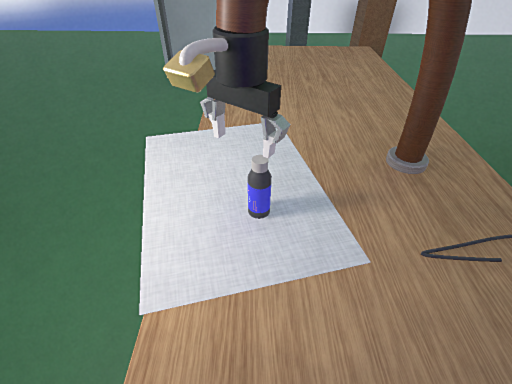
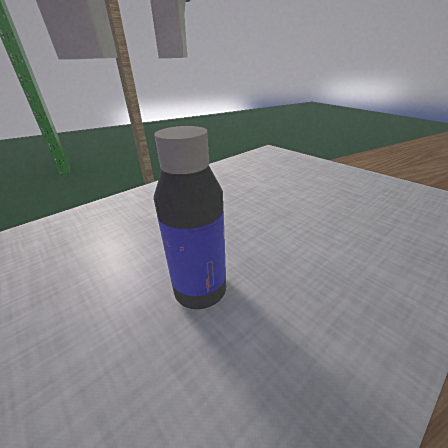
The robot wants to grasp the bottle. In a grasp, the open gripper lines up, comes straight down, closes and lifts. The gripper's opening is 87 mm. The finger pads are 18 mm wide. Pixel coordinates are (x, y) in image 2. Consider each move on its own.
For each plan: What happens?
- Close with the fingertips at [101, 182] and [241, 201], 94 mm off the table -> It slips out of the fingers as they lift.
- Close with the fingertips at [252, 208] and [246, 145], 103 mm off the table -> The fingers miss it, and close on air.
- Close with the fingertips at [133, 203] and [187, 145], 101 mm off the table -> It's held firmly, and lifts cleanly.
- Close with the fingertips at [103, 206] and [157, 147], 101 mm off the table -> The fingers miss it, and close on air.
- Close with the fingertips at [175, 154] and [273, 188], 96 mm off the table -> A finger catches its edge, and pushes it aside.
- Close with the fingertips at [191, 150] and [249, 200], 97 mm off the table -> It slips out of the fingers as they lift.
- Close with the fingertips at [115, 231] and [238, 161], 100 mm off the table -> A finger catches its edge, and pushes it aside.
